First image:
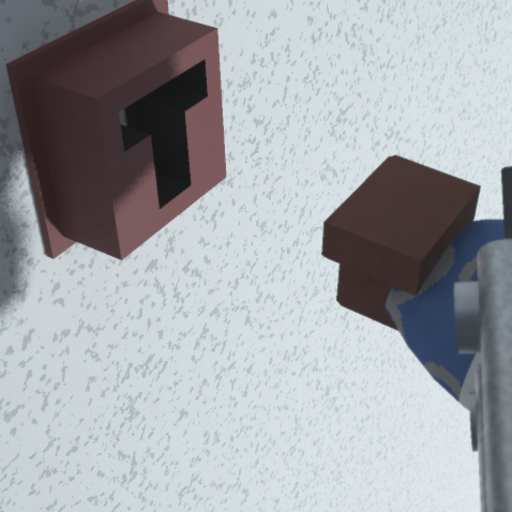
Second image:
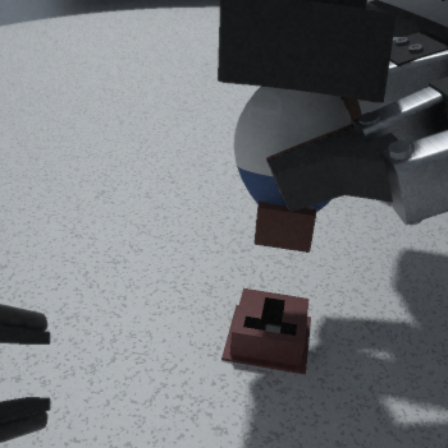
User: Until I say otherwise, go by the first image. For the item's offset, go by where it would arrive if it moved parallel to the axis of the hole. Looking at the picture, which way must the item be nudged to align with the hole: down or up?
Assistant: Up

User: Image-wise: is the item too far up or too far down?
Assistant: Too far down

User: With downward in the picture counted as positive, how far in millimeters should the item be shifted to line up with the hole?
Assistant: -3.4 mm

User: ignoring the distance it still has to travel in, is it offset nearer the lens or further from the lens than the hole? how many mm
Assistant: further from the lens, 2.9 mm

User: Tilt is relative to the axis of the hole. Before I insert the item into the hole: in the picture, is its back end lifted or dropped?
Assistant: Dropped

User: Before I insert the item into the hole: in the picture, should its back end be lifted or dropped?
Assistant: Lifted

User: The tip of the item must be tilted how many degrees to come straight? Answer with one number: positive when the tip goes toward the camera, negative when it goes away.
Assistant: -2°

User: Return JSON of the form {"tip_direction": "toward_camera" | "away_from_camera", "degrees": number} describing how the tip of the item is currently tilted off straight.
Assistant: {"tip_direction": "toward_camera", "degrees": 2}

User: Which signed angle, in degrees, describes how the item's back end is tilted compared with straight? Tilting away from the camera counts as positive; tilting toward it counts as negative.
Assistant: +2°
